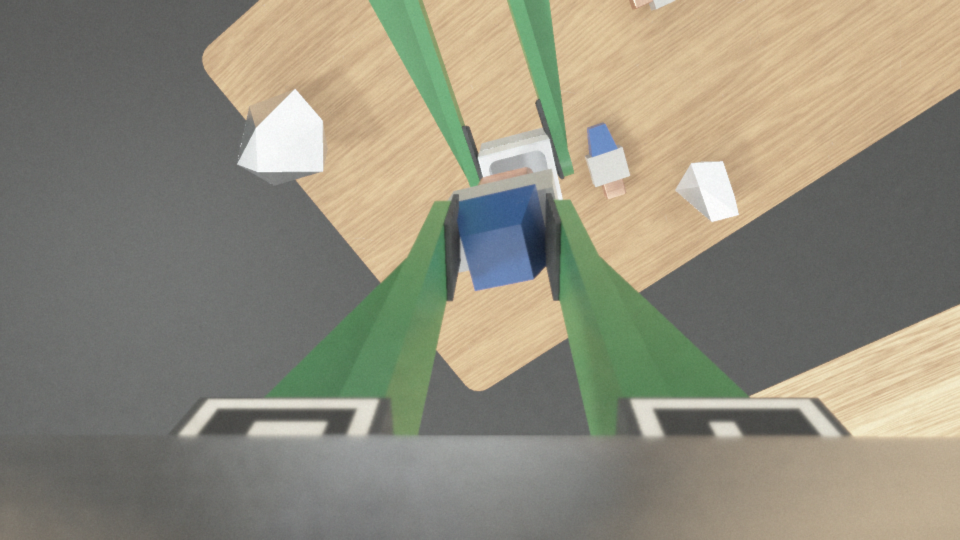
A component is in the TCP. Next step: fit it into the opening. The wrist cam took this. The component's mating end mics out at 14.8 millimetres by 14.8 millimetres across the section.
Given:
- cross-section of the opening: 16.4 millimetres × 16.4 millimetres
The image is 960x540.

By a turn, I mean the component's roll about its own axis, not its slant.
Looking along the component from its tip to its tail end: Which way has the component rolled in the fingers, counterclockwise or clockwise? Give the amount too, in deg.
clockwise, 13°
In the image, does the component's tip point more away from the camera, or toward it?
away
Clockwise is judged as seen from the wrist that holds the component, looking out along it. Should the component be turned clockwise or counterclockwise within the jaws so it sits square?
clockwise
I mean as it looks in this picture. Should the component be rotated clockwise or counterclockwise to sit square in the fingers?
clockwise
